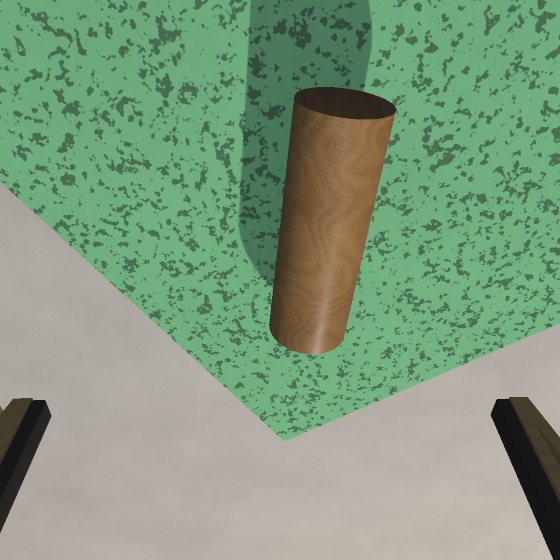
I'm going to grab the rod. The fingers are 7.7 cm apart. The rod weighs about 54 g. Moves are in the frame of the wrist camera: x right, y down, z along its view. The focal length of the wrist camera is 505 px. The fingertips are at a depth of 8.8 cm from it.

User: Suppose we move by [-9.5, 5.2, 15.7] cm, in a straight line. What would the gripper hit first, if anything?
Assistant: Nothing

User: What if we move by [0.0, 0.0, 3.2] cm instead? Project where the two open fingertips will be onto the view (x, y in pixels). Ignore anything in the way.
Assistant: [110, 373] and [436, 372]

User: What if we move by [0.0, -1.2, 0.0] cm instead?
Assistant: [49, 338] and [492, 338]

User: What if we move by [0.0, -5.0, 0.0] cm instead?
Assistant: [49, 118] and [492, 120]

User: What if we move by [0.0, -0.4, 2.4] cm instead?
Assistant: [98, 360] and [447, 359]
